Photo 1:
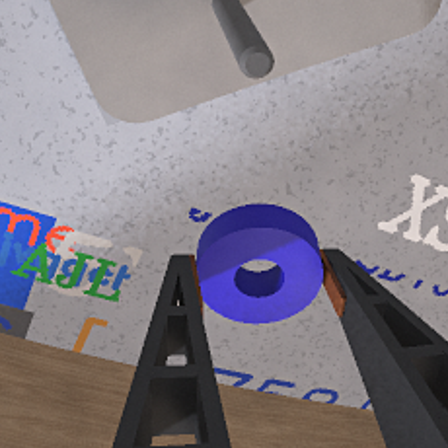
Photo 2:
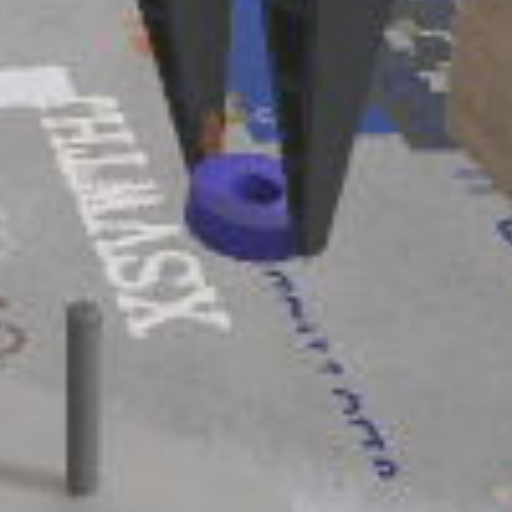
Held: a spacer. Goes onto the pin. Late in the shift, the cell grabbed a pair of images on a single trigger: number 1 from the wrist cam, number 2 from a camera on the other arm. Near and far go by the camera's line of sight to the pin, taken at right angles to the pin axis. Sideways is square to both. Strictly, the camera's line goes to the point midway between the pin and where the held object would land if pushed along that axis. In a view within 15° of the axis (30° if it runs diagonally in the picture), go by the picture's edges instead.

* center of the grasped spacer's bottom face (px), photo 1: (258, 253)
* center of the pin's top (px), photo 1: (257, 64)
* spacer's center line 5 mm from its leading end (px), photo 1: (258, 267)
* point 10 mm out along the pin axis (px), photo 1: (268, 84)
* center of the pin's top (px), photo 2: (83, 306)
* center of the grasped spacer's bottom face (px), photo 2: (250, 224)
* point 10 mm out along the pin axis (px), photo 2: (83, 261)
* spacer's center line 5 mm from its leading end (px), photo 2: (253, 204)
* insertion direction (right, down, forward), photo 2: [-0.04, 0.81, 0.58]
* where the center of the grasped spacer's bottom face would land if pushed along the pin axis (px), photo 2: (249, 242)
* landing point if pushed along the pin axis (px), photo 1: (254, 241)

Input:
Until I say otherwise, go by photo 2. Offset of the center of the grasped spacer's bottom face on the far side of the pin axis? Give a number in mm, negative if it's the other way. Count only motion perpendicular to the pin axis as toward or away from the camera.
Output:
28.5

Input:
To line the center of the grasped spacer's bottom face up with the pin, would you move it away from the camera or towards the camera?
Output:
towards

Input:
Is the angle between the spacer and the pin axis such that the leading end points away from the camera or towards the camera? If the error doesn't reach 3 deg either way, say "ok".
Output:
away

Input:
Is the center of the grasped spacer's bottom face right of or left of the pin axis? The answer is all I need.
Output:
right

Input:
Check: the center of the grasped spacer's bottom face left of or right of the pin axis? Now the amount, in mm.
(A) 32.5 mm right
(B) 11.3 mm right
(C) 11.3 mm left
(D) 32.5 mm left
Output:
A

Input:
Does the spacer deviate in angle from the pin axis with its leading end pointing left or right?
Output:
left

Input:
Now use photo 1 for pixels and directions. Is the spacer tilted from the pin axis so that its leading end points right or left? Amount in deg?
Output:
right, 7.8 deg

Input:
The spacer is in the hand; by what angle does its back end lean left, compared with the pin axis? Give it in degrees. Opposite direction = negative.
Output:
7.8
